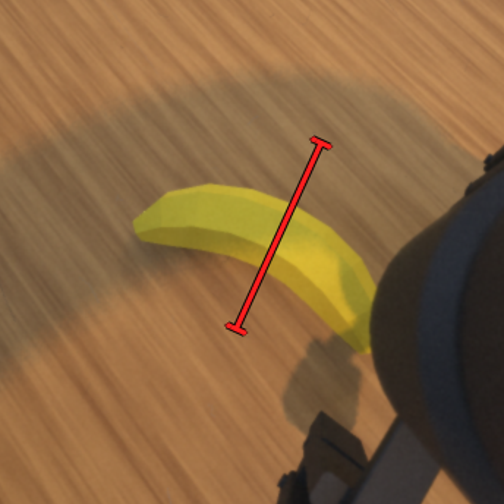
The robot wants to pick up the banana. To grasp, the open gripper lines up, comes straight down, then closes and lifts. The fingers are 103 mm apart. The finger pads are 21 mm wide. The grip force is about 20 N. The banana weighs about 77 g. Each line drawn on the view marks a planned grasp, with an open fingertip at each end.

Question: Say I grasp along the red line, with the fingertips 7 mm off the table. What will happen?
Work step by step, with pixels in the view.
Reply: Open fingertips: [236, 328] and [321, 142]
Way in: clear.
The fingers overlap it by 23 mm from their tips.
Width at the pads: 35 mm
Once gripped, the pads press on it head-on.
Weight: about 77 g
Center of mass: [270, 246], 6 mm horizontally from the middle of where it's gripped
The pads can hold that.
Answer: It's held firmly, and lifts cleanly.
